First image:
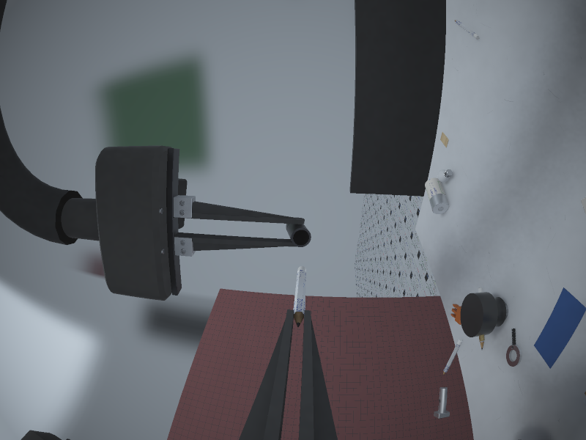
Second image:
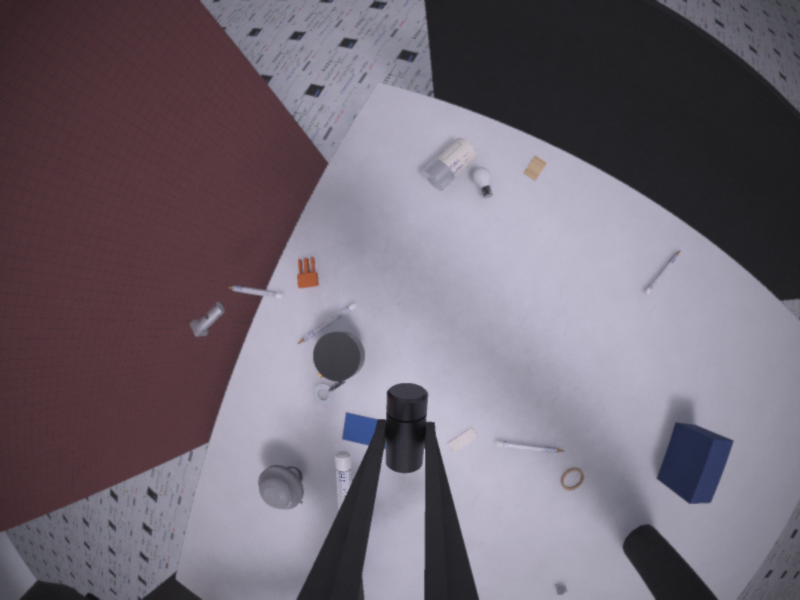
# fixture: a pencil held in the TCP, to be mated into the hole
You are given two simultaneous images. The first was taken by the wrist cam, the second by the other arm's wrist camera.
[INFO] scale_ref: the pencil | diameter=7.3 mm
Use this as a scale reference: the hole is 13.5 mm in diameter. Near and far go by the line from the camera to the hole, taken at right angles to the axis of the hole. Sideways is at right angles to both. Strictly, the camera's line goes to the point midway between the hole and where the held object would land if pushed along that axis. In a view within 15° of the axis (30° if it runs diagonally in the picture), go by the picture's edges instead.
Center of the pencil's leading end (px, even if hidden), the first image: (301, 269)
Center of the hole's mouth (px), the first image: (301, 237)
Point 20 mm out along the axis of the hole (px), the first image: (305, 245)
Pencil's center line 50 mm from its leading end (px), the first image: (300, 296)
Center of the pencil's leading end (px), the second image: (342, 453)
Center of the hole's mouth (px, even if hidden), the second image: (404, 461)
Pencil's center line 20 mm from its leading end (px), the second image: (344, 488)
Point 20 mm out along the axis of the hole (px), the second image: (402, 492)
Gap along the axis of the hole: 0.7 mm
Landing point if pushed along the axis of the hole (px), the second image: (342, 452)
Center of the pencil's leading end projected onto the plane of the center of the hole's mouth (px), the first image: (301, 269)
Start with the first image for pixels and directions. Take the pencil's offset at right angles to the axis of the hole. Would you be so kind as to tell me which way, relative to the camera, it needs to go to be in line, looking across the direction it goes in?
Toward the camera
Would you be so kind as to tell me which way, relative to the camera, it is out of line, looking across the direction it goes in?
Away from the camera
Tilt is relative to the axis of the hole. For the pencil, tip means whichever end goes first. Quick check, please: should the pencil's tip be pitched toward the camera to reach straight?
Yes
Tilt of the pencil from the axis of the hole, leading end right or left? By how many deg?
Right, 9.3°
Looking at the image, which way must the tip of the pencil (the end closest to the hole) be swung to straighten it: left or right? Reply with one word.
left
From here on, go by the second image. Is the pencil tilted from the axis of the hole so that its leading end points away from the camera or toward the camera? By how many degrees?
Away, 12.1°
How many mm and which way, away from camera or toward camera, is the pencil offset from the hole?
7.0 mm away from the camera.
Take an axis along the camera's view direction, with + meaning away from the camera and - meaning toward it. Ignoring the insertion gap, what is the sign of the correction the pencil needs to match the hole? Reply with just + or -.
-
